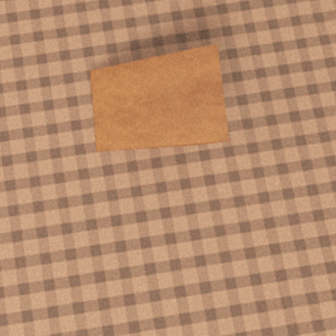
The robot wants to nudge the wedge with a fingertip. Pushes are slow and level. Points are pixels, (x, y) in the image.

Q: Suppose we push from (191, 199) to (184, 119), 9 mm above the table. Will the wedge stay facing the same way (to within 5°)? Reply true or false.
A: false
